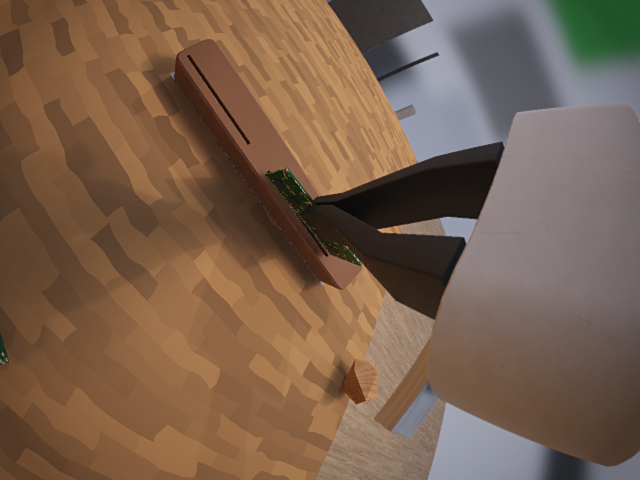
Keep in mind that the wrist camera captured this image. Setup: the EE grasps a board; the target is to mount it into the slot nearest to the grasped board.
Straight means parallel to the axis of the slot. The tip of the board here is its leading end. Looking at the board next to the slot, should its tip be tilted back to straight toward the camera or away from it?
Its tip should be tilted back toward the camera.
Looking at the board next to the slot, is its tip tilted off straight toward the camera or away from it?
Its tip is tilted off away from the camera.
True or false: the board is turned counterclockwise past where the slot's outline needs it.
True
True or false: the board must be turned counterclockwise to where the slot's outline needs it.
False
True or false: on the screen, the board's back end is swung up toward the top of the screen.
False
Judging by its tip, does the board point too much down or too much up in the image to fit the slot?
up
